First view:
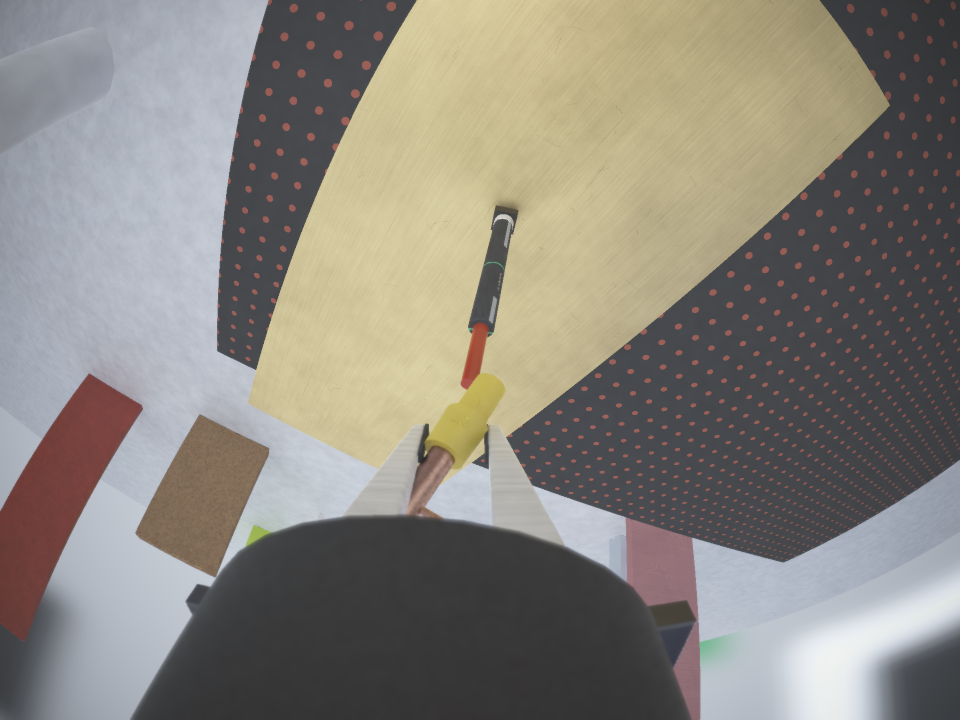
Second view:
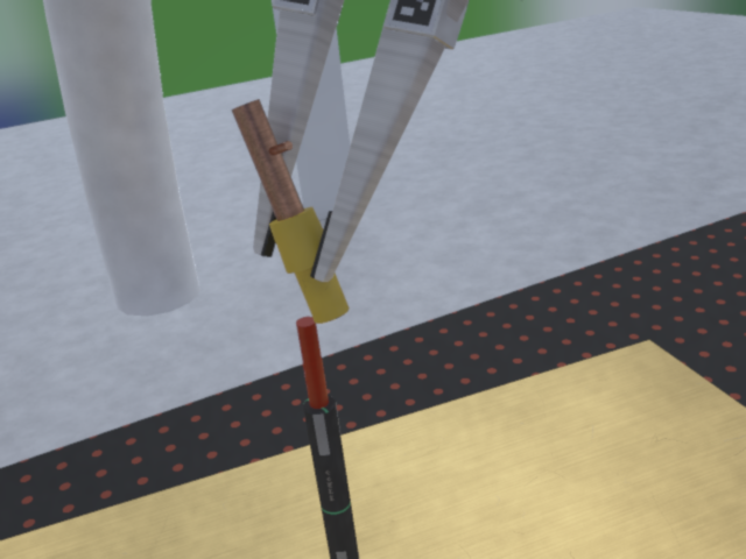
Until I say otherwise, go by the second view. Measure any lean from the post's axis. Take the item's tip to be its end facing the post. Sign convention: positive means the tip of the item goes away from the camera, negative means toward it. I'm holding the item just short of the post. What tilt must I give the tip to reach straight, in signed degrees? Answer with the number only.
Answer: 14.4

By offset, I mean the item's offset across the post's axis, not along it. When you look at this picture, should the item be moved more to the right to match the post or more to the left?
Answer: left

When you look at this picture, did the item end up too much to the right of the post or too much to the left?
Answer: right

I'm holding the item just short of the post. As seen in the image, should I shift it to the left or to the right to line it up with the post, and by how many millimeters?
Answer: To the left, 8.7 mm

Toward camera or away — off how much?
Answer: 3.5 mm toward the camera.

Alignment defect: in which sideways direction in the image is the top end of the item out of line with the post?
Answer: Left

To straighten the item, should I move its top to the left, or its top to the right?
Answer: Top to the right
